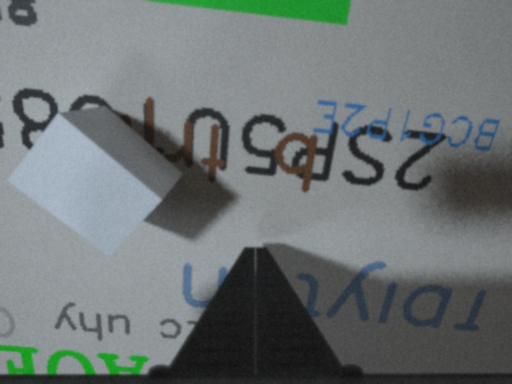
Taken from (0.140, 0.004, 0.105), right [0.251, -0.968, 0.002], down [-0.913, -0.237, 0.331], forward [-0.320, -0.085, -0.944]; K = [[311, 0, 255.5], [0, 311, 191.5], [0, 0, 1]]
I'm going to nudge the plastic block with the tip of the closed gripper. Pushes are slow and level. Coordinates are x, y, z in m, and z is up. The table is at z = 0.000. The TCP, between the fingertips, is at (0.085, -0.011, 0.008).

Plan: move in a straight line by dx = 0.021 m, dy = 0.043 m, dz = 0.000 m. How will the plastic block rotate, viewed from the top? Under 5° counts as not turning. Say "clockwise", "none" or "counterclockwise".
counterclockwise
